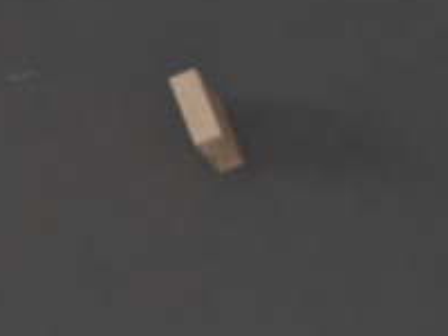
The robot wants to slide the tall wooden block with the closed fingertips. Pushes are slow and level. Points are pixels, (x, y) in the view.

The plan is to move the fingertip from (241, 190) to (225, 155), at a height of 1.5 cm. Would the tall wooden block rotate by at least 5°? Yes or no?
No
